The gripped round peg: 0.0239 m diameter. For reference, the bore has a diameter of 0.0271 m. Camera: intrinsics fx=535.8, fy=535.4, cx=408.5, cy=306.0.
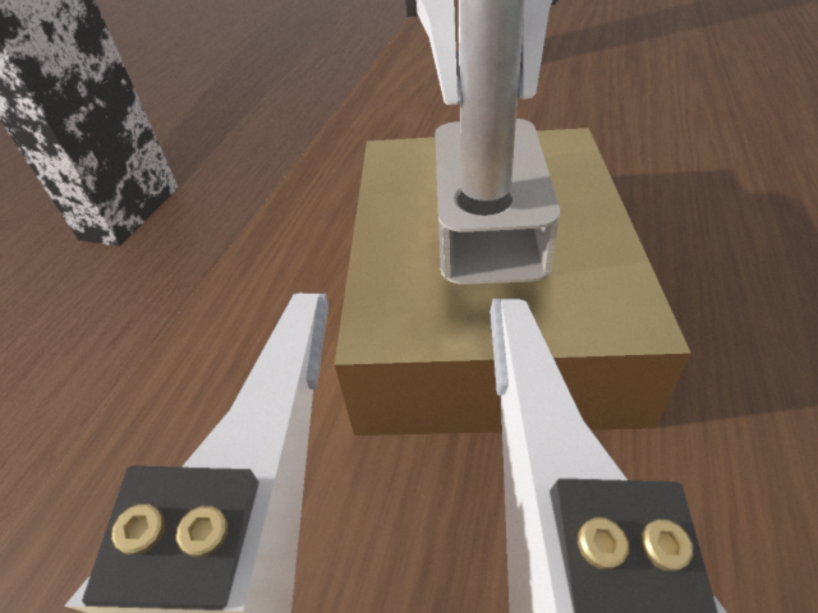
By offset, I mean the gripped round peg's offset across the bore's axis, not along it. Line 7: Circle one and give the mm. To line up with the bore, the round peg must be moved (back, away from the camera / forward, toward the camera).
Back, away from the camera, 3 mm

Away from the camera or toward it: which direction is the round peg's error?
Toward the camera.
